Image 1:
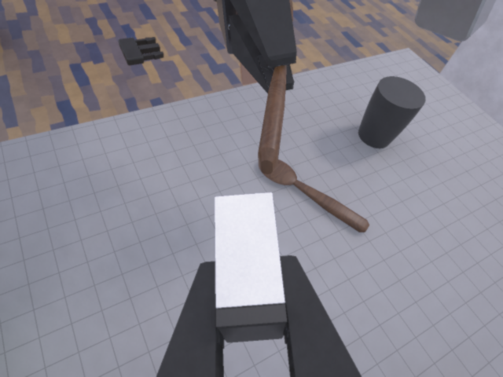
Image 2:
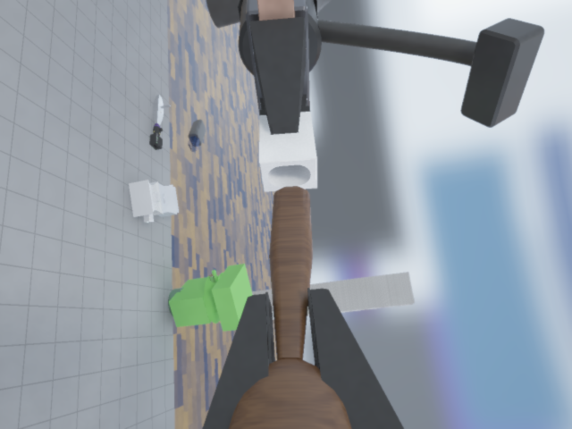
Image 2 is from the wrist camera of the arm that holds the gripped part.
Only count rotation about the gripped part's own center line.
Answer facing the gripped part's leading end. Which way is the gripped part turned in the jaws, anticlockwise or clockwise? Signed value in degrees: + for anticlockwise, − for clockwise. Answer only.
1
